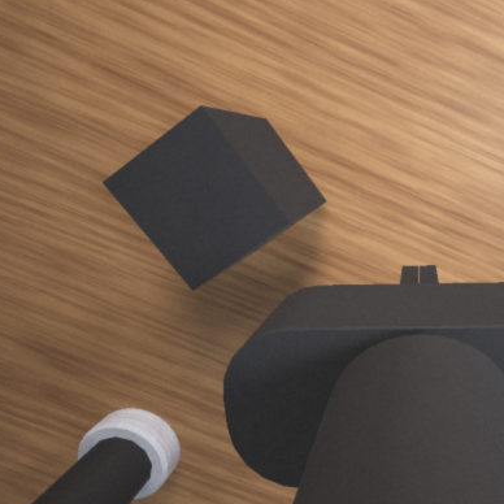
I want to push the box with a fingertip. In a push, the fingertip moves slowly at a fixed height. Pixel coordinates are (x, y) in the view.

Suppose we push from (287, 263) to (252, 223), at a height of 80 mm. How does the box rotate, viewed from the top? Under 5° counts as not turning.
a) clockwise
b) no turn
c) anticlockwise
c
